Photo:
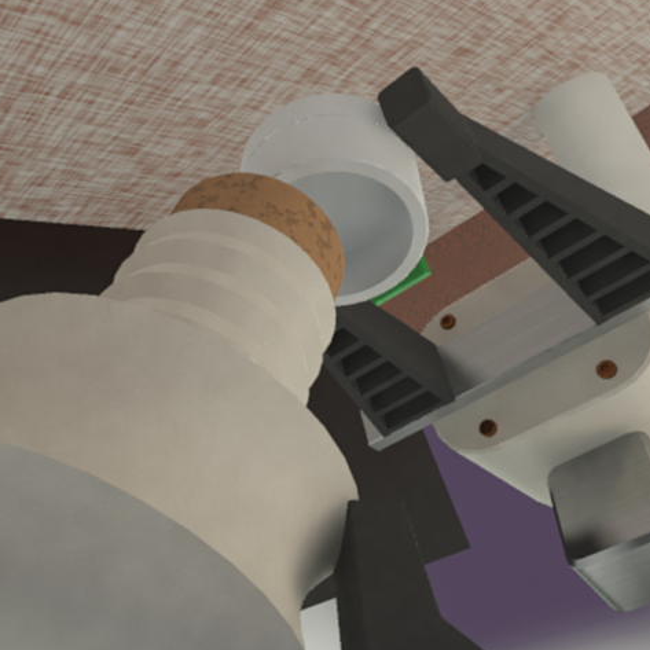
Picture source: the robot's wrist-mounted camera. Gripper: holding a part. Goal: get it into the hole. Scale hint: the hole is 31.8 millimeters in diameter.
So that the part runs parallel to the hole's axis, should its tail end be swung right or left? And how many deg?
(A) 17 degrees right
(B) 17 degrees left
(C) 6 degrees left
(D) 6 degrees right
A
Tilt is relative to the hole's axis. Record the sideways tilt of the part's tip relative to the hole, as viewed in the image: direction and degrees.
Right, 17°
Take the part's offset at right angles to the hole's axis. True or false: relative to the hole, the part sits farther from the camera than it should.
False
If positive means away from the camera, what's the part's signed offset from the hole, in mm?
-14 mm
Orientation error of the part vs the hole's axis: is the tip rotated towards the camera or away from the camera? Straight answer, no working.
away
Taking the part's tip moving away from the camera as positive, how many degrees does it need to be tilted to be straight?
-2°
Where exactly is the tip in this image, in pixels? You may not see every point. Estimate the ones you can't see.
[257, 247]
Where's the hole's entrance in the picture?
[331, 238]
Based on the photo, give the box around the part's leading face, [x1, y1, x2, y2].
[178, 173, 342, 313]
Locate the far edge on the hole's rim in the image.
[330, 297]
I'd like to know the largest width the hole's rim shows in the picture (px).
162
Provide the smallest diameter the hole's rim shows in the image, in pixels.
125
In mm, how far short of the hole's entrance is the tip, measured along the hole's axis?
19 mm
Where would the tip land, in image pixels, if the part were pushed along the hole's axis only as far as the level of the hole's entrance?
[259, 182]
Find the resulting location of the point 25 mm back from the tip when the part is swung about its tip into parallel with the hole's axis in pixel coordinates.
[253, 352]
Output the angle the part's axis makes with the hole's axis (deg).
17
